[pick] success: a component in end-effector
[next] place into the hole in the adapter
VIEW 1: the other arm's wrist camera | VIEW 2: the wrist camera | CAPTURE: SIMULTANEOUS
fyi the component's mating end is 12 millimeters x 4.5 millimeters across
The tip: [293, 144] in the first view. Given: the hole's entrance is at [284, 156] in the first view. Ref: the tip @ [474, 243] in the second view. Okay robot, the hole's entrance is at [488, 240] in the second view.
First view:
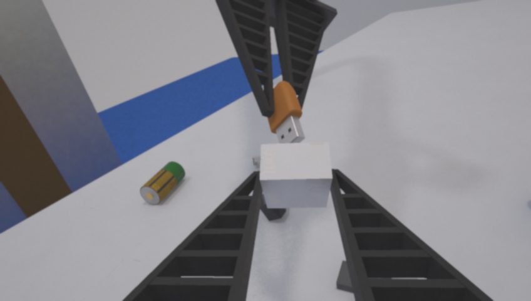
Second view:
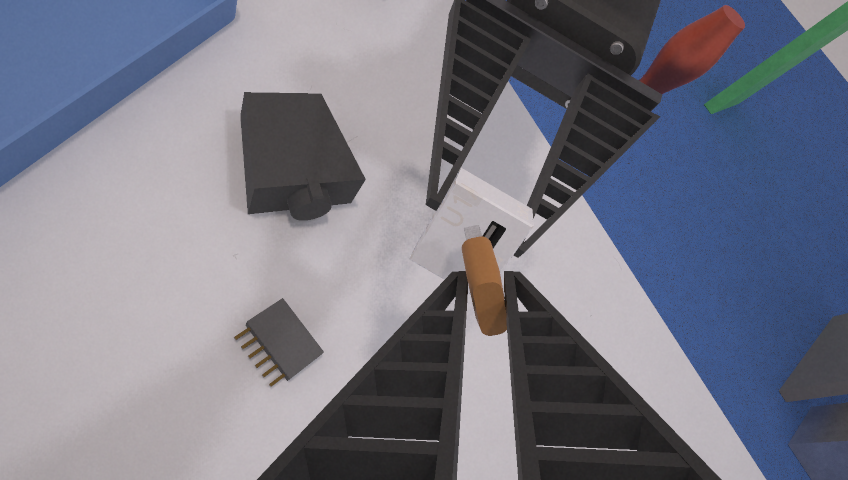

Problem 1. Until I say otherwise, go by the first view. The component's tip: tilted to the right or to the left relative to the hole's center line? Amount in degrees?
13 deg right

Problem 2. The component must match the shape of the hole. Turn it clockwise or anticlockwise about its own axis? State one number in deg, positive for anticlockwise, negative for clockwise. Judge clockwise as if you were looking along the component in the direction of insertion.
-41

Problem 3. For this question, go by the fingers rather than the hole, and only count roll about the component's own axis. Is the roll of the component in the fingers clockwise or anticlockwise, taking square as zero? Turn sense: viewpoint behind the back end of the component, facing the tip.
anticlockwise
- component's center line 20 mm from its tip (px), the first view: [282, 110]
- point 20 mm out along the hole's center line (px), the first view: [283, 118]
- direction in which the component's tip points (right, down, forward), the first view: [0.20, 0.83, -0.52]
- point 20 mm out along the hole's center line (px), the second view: [484, 269]
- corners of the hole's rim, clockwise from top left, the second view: [492, 220], [506, 228], [485, 260], [471, 252]
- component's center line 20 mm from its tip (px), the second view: [484, 282]
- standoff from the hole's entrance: 6.0 mm
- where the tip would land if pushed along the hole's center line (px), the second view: [476, 236]
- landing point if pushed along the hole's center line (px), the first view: [293, 156]

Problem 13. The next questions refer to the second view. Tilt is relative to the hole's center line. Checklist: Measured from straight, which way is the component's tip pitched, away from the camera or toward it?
The tip is pitched 5° toward the camera.
